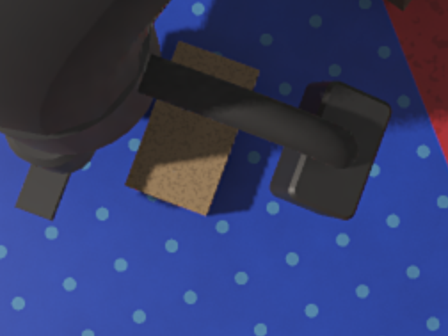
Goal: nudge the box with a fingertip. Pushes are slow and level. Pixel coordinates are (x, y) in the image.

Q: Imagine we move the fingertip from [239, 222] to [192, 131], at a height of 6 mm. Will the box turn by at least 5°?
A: Yes.
